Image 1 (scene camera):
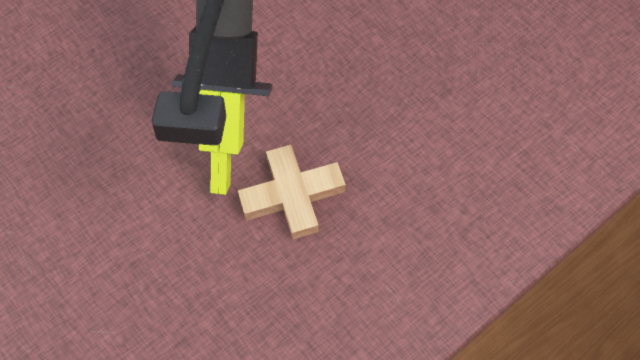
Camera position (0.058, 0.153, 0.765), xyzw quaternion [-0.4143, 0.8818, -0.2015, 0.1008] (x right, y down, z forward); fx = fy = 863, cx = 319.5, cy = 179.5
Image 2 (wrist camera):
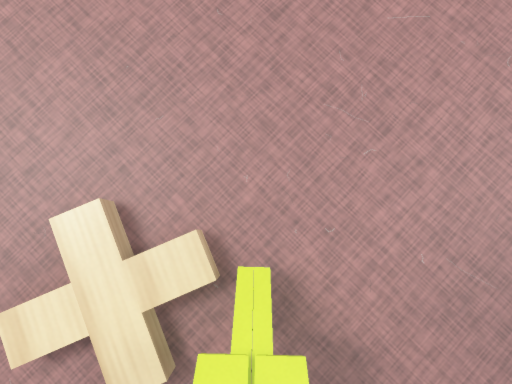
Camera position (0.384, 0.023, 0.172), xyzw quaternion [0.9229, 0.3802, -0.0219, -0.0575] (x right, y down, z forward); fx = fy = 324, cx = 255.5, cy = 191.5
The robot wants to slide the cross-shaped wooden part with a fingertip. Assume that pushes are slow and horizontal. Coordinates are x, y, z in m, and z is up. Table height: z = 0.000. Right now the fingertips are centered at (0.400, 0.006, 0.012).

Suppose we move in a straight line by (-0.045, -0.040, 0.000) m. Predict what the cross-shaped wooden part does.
It slides, and turns counterclockwise by about 15° (seen from above).

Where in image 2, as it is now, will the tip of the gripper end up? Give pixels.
(129, 274)

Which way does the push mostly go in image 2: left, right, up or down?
left
